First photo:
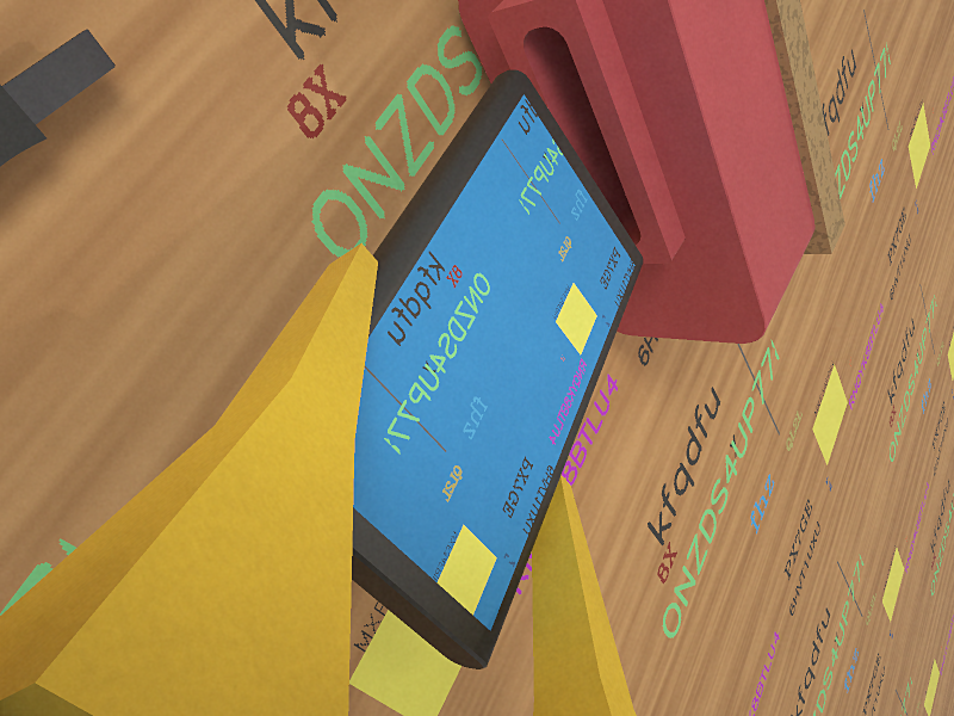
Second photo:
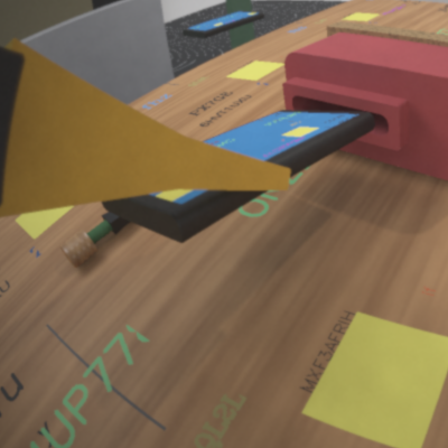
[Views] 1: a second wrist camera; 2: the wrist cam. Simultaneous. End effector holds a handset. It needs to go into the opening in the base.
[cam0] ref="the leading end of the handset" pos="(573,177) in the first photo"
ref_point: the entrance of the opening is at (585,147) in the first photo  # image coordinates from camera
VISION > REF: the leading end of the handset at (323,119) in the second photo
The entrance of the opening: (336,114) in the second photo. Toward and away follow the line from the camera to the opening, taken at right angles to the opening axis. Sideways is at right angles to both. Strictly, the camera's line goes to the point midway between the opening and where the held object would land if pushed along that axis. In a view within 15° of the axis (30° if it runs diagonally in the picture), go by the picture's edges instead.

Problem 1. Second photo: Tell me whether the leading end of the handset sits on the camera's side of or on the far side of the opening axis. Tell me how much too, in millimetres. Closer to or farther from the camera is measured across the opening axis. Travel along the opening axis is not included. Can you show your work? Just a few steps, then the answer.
The second photo: tip at (323,119), opening at (336,114)
The first photo: tip at (573,177), opening at (585,147)
Let g be the gap along the axis, d the offset away from the second photo's camera, and s the offset downward in the second photo
s ≈ -1.5 mm
In the second photo it looks 6.4 mm out along the axis: 0.71 g + 0.71 d = 6.4
In the first photo it looks 2.0 mm across the axis (right is positive): -1.0 d + 0.01 s = 2.0
Solving: g = 11.0 mm, d = -2.0 mm
So: camera's side, 2.0 mm
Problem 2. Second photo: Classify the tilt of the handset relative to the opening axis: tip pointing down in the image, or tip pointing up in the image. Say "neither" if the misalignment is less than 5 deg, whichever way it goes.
down
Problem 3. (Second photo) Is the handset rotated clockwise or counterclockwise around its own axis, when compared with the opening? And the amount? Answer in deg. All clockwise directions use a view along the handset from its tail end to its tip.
counterclockwise, 9 deg
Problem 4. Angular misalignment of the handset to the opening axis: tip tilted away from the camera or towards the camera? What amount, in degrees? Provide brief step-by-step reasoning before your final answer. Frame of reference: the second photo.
Tip at (323,119)
50 mm back along its center line: (244,156)
If it were straight, that would be at (244,174)
The difference has a component of 8.1 px towards the camera
At about 1.35 px/mm, that's 8.1 / 1.35 = 6.0 mm
Its tail end leans asin(6.0 / 50) = 7° that way, so its tip points away from the camera
So: away, 7 deg
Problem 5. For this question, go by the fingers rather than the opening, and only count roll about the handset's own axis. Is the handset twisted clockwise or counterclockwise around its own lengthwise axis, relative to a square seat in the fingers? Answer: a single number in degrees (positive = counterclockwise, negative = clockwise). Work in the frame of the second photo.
0
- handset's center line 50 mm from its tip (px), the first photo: (489,340)
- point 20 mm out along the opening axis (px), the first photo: (544,200)
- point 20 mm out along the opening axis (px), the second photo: (310,132)
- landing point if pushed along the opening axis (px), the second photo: (337,110)
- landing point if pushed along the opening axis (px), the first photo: (595,148)
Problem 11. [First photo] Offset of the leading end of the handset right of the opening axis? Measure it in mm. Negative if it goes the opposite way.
2.0
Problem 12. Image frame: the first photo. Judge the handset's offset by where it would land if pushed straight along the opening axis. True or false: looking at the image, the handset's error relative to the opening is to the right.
True
